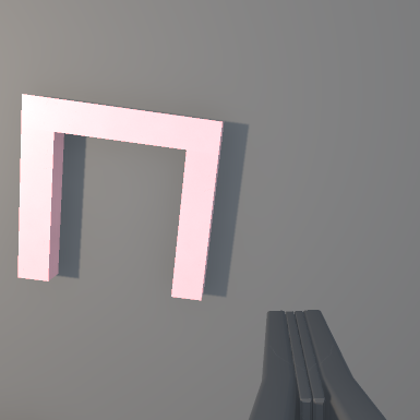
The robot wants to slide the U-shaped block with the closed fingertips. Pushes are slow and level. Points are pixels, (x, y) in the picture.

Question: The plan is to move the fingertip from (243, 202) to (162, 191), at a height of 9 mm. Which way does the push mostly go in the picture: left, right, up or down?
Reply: left

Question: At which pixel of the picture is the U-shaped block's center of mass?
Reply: (121, 181)

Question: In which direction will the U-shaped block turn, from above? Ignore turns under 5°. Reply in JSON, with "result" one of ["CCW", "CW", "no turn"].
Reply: {"result": "no turn"}
